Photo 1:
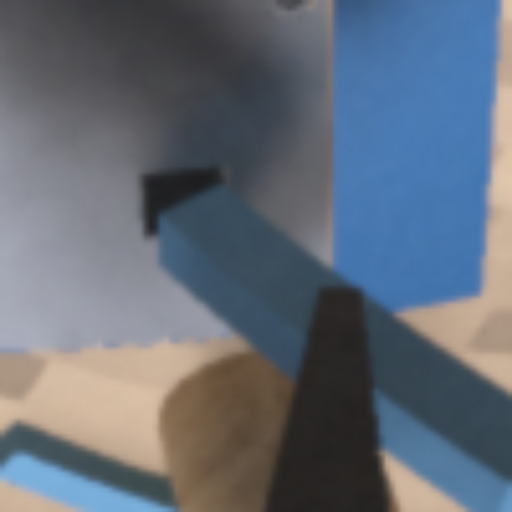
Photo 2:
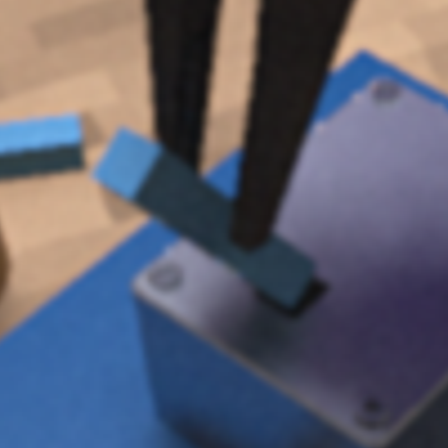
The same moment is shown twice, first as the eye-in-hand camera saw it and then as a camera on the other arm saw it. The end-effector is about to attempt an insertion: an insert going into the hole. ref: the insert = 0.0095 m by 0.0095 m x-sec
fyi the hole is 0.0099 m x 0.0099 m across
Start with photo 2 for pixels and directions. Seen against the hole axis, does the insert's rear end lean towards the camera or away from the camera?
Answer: Towards

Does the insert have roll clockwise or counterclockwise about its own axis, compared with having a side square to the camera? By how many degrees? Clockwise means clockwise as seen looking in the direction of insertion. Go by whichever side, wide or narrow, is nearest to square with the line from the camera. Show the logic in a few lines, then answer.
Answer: Across its tip, its midline runs from [272, 298] to [299, 253]
Square to the camera, that would run from [271, 297] to [301, 254]
So it's rolled about 5° counterclockwise
Answer: Counterclockwise, 5°

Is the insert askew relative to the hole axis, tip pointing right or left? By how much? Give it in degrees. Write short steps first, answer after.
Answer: Tip at [286, 275]
50 mm back along its center line: [132, 166]
If it were straight, that would be at [270, 65]
The difference has a component of 144.2 px left
At about 6.39 px/mm, that's 144.2 / 6.39 = 22.6 mm
Its rear end leans asin(22.6 / 50) = 27° that way, so its tip points right
Answer: Right, 27°
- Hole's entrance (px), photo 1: [185, 203]
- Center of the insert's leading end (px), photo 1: [191, 225]
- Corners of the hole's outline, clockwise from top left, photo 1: [141, 176], [224, 169], [227, 230], [147, 237]
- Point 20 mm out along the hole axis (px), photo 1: [211, 306]
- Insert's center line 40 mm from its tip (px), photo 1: [442, 420]
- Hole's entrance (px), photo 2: [292, 289]
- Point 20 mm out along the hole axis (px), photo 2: [286, 213]
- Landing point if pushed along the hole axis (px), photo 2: [287, 287]
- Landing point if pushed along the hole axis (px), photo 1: [187, 210]

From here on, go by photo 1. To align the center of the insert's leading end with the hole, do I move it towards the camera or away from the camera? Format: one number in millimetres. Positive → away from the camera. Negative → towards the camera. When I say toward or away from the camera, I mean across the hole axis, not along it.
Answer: -1.1

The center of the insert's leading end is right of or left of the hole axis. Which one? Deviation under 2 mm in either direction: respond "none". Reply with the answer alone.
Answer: none
